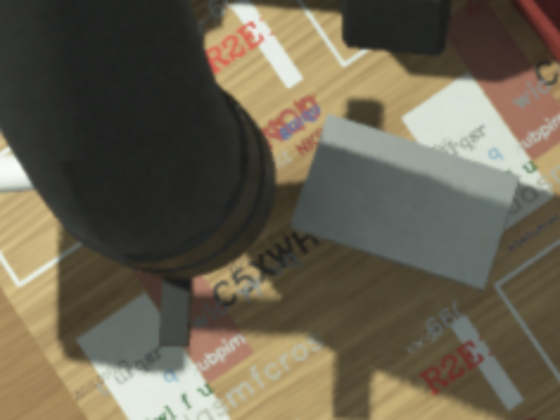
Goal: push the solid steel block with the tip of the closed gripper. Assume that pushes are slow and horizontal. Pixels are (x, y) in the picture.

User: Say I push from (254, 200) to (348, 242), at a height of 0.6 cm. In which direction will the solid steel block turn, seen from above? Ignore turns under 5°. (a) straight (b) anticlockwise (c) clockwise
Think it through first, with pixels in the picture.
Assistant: In the picture, it goes mostly right.
The center of mass is at (406, 203).
The push's line passes below the center of mass.
Pushing right, below the center of mass, turns it counterclockwise.
Answer: b
